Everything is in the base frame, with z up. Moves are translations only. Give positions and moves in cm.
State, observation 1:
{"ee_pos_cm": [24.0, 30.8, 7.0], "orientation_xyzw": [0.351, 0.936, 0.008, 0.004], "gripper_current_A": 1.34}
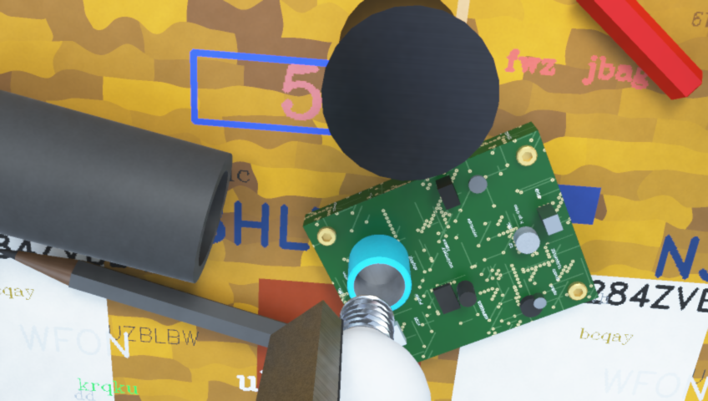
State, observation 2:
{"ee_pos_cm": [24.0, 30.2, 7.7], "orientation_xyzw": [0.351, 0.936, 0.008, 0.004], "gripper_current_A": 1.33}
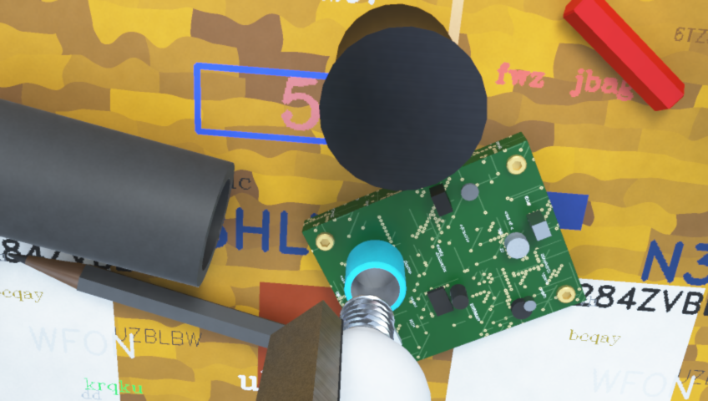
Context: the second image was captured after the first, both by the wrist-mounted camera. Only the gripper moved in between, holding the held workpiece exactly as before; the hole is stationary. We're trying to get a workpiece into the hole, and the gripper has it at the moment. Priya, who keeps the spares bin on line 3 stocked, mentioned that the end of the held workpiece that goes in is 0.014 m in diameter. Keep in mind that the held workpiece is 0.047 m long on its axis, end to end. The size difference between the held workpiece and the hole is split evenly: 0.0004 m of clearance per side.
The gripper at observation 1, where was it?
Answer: [24.0, 30.8, 7.0]

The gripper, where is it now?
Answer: [24.0, 30.2, 7.7]
